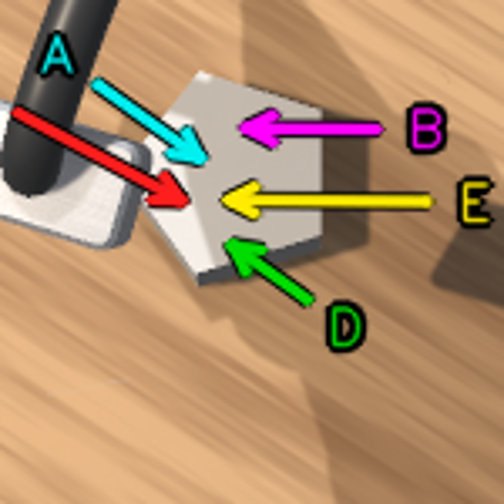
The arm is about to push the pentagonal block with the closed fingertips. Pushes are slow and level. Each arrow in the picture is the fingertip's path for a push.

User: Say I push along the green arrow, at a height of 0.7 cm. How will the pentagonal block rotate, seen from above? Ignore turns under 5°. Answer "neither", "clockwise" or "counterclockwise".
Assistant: clockwise
